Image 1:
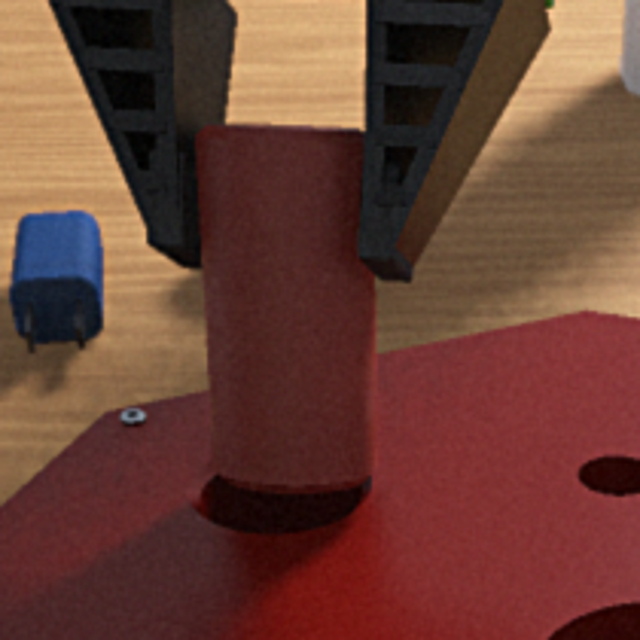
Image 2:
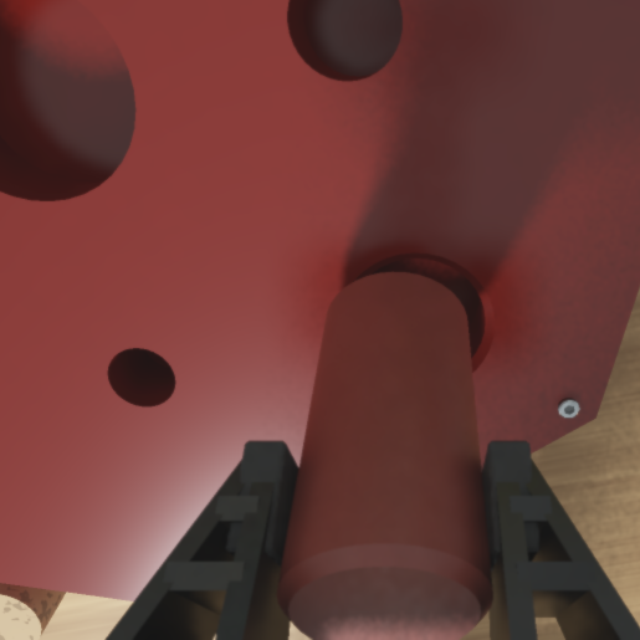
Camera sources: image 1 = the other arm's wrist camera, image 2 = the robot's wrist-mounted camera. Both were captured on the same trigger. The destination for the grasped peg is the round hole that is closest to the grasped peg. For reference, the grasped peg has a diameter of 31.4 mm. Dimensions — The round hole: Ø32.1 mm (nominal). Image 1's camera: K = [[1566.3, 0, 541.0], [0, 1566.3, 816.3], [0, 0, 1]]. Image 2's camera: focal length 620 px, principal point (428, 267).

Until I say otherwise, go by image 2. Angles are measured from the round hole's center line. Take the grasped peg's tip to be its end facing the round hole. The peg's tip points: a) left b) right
a

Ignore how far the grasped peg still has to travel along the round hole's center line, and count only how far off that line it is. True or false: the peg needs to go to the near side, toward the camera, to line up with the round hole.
False

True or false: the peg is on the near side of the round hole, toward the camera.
True

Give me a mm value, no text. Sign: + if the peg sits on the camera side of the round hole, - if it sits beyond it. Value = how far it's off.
2.8

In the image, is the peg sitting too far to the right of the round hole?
No

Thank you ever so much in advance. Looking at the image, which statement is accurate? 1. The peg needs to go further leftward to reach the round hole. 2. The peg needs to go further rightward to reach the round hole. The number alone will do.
2

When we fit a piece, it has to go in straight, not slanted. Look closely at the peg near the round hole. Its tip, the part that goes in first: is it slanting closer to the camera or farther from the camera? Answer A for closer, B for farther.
A

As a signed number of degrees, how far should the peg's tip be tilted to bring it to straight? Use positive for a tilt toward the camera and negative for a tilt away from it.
-17°

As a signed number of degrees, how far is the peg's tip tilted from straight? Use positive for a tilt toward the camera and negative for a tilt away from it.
+17°
